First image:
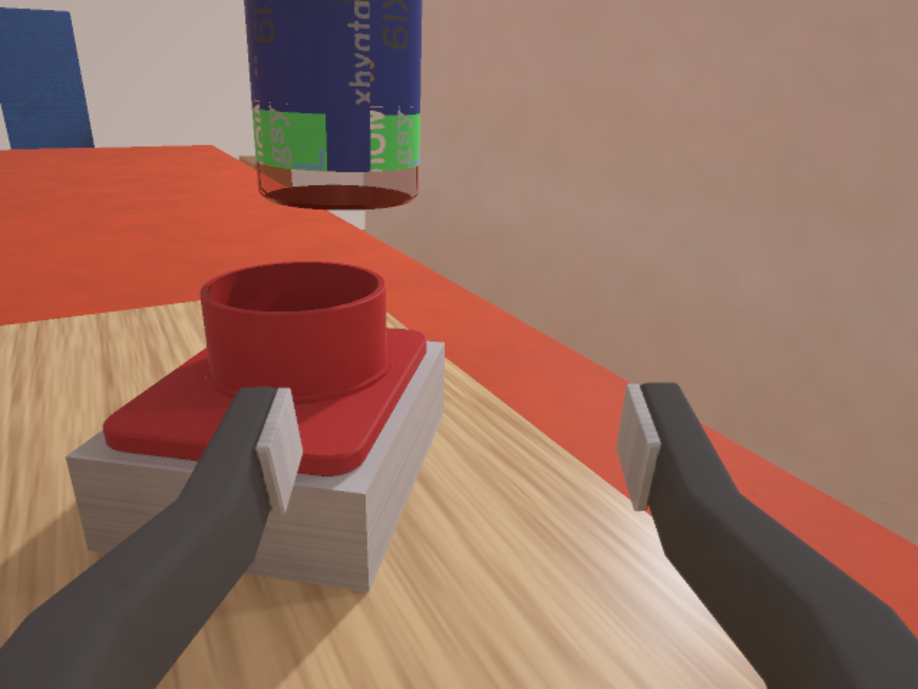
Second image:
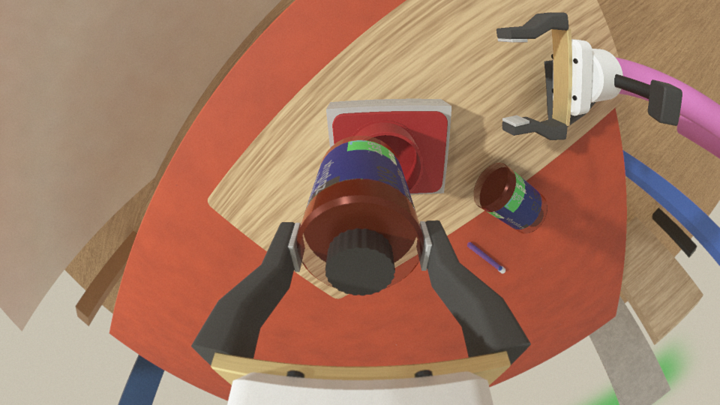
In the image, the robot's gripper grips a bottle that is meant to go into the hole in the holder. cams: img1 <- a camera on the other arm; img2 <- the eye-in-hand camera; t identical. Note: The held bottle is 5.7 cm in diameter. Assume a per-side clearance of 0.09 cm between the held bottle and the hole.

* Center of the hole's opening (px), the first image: (295,284)
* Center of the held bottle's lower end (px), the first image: (340,196)
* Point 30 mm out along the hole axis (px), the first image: (289,198)
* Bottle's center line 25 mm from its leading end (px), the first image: (338,123)
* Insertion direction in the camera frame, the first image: [-0.02, 0.93, 0.38]
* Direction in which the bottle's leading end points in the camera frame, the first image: [-0.04, 0.92, 0.38]
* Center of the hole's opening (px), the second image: (385,169)
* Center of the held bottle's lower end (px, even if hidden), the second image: (360,173)
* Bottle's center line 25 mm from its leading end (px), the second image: (360,190)
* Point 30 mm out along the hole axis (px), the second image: (388,187)
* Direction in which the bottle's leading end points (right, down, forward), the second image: [0.00, -0.52, 0.85]
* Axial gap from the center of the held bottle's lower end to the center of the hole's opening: 28 mm
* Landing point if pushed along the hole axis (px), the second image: (360,158)
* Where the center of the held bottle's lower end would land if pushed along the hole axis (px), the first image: (343,271)
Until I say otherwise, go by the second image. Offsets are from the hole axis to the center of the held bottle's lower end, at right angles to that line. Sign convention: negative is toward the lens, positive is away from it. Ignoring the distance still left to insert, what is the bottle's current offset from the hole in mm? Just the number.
-12
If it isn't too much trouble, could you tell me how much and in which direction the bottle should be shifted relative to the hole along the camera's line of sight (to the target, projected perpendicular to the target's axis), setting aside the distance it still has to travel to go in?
12 mm away from the camera
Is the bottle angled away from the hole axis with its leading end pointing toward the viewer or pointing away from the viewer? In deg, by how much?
Away, 1°
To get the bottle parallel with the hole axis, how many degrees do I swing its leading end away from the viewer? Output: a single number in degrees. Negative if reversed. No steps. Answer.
-1
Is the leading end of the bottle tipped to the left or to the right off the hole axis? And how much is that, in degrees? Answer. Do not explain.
0°
